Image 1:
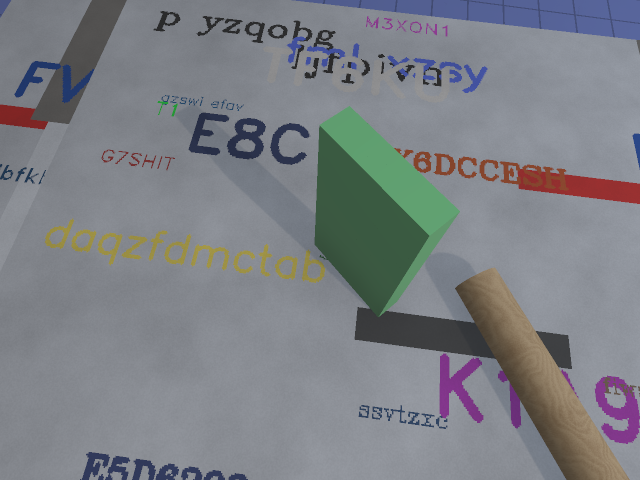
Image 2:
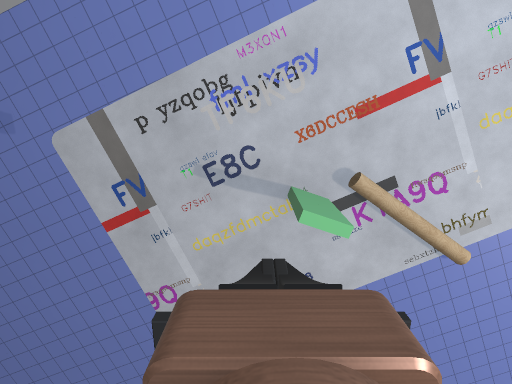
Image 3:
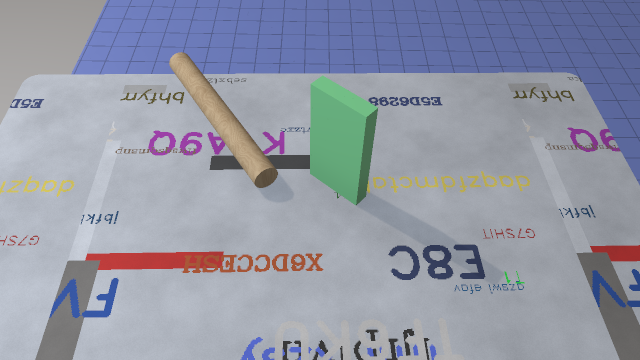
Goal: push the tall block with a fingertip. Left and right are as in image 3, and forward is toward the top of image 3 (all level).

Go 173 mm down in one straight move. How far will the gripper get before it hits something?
About 164 mm
